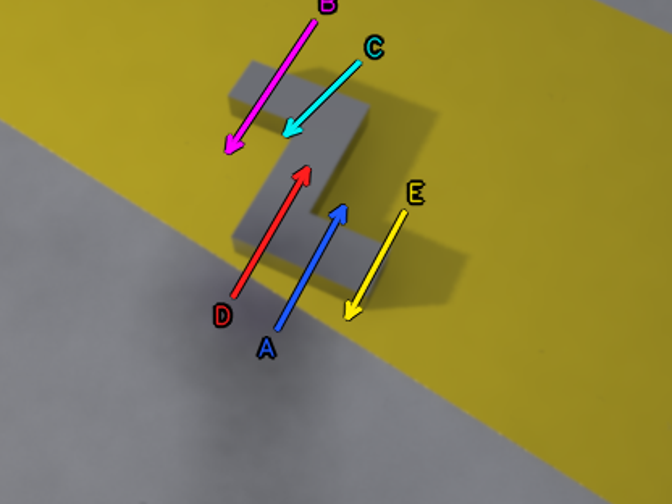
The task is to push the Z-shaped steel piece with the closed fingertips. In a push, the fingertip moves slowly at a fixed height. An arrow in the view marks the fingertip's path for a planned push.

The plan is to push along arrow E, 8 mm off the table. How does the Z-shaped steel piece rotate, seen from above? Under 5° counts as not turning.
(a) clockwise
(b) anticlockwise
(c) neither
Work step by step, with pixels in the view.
The push goes from (404, 212) to (347, 317).
In the view, it goes mostly down.
The center of mass is at (304, 176).
The push's line passes right of the center of mass.
Pushing down, right of the center of mass, turns it clockwise.
Answer: a
